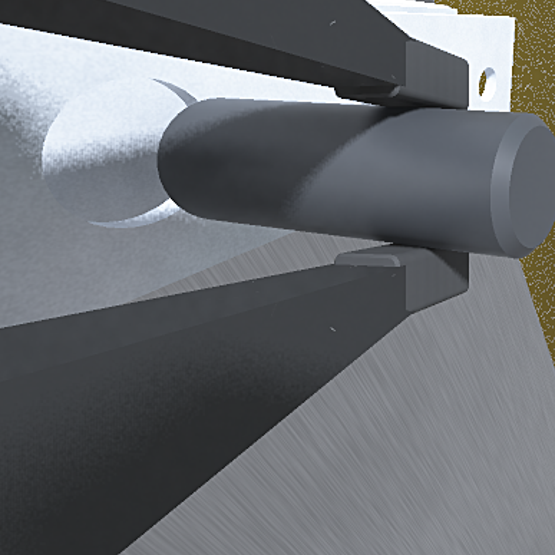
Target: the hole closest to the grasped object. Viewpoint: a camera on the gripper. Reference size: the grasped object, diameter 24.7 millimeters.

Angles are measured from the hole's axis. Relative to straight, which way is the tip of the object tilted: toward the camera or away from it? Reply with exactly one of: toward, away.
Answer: away
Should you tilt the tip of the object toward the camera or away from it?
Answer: toward
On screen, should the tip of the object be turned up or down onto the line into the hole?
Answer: up
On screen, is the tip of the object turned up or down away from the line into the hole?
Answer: down
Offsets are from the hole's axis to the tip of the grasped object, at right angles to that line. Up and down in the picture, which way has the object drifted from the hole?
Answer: Up
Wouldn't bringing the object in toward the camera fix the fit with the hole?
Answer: Yes
